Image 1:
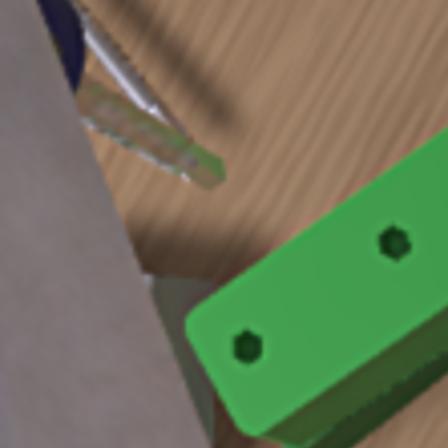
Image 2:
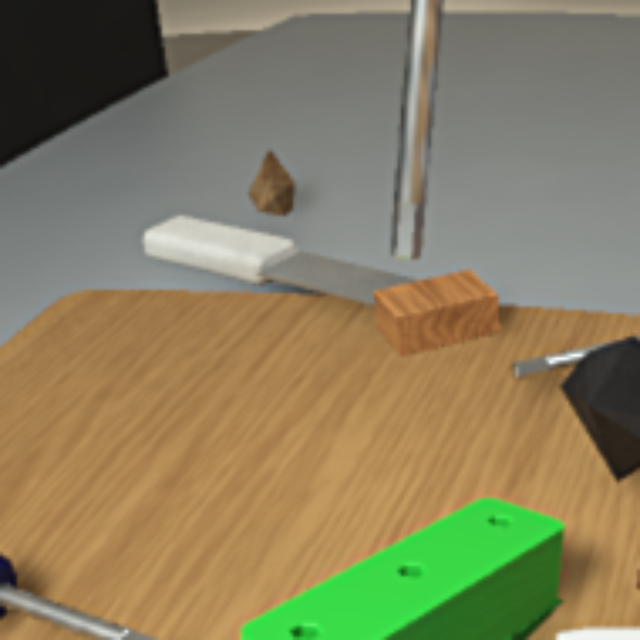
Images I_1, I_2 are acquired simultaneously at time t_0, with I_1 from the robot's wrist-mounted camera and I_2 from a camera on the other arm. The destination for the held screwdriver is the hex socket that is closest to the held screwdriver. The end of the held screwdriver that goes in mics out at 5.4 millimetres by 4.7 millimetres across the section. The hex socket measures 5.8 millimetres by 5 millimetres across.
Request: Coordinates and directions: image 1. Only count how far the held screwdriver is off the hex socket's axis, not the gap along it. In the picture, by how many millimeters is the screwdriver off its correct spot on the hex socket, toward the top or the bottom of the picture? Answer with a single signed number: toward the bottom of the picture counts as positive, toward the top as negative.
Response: +4.9 mm

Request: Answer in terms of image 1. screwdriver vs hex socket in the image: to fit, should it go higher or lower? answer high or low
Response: high

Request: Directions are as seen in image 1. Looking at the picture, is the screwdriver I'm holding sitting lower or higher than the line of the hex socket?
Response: lower

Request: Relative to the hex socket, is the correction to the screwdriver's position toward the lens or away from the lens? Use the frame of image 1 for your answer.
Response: Toward the lens

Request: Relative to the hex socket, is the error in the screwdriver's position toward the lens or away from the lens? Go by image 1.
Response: Away from the lens

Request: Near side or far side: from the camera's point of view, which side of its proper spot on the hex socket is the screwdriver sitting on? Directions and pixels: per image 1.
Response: Far side
